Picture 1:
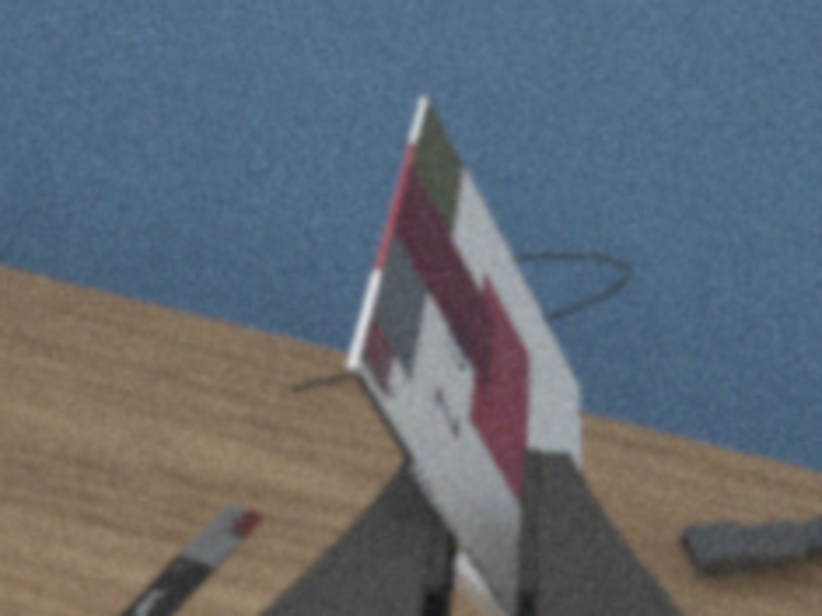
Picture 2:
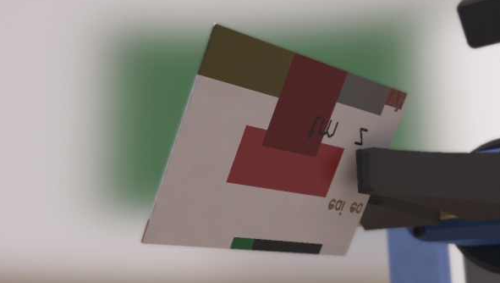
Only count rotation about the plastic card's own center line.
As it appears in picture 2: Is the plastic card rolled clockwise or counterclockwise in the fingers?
Clockwise
